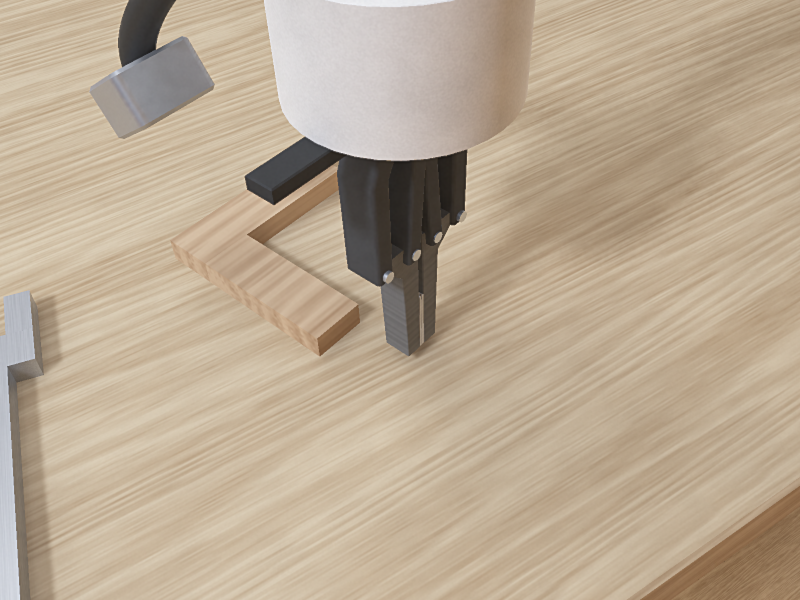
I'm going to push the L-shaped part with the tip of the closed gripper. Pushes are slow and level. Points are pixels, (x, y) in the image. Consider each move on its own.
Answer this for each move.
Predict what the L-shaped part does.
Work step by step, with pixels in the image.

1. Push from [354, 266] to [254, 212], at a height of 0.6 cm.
Center of mass: [269, 246]
Looking along the push, its line passes 1.3 cm right of the center of mass.
Pushing on the right turns it counterclockwise.
Answer: It slides, and turns counterclockwise by about 5° (seen from above).

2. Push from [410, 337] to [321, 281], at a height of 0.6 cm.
Center of mass: [269, 246]
Looking along the push, its line passes 0.1 cm left of the center of mass.
That leaves almost no lever to turn it.
Answer: It slides along with almost no turn.

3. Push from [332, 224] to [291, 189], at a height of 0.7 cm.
Center of mass: [269, 246]
Looking along the push, its line passes 3.1 cm right of the center of mass.
Pushing on the right turns it counterclockwise.
Answer: It slides, and turns counterclockwise by about 15° (seen from above).

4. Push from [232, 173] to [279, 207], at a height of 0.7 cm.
Center of mass: [269, 246]
Looking along the push, its line passes 2.0 cm left of the center of mass.
Pushing on the left turns it clockwise.
Answer: It slides, and turns clockwise by about 10° (seen from above).

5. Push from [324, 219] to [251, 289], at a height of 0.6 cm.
Center of mass: [269, 246]
Looking along the push, its line passes 1.2 cm left of the center of mass.
Pushing on the left turns it clockwise.
Answer: It slides, and turns clockwise by about 10° (seen from above).

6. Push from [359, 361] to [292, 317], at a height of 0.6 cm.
Center of mass: [269, 246]
Looking along the push, its line passes 2.5 cm left of the center of mass.
Pushing on the left turns it clockwise.
Answer: It slides, and turns clockwise by about 5° (seen from above).

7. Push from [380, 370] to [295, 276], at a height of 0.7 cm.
Center of mass: [269, 246]
Looking along the push, its line passes 0.1 cm left of the center of mass.
That leaves almost no lever to turn it.
Answer: It slides along with almost no turn.

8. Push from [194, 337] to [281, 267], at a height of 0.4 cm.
Center of mass: [269, 246]
Looking along the push, its line passes 1.3 cm right of the center of mass.
Pushing on the right turns it counterclockwise.
Answer: It slides, and turns counterclockwise by about 10° (seen from above).
